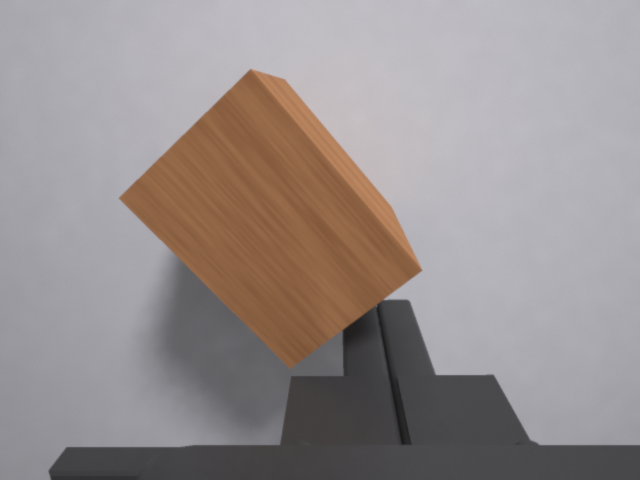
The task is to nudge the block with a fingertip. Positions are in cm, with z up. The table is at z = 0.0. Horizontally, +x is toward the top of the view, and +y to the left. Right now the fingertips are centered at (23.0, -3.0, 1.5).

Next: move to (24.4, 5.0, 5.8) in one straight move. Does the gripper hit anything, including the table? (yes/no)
yes
